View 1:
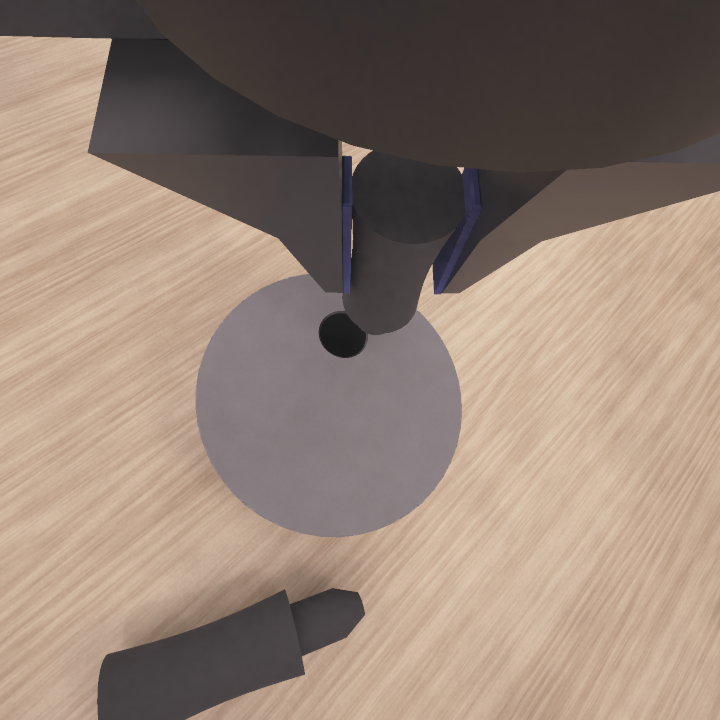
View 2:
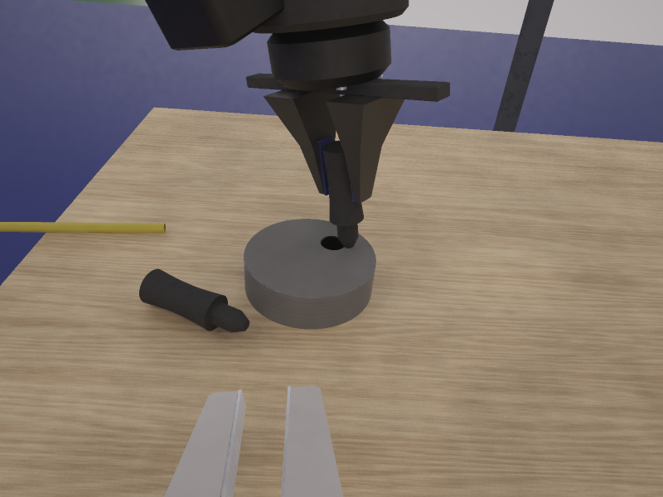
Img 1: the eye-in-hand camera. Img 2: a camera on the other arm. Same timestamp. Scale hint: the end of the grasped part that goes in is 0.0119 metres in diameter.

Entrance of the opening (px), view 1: x=343, y=334
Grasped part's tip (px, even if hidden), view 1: x=373, y=322
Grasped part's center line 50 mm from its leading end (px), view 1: x=400, y=225
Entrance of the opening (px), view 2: x=332, y=242
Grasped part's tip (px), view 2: x=348, y=245
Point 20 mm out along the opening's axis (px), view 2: x=335, y=213
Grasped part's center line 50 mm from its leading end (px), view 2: x=342, y=163
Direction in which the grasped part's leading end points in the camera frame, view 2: [0.09, 0.85, 0.51]
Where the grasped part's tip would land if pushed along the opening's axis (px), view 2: x=348, y=246
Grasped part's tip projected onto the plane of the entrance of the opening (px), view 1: x=372, y=323

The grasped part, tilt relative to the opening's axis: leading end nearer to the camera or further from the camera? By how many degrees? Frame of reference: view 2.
Nearer, 4.0°

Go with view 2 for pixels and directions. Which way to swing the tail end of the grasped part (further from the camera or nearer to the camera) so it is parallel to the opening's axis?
Nearer

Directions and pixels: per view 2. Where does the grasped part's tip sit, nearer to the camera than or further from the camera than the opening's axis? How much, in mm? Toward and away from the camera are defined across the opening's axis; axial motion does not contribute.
Nearer, 2.2 mm

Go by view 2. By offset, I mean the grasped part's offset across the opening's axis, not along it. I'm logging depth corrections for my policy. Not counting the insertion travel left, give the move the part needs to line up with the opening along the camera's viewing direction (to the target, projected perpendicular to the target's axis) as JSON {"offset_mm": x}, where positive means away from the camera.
{"offset_mm": 2.2}

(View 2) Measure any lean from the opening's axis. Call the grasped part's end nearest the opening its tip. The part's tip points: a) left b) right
b
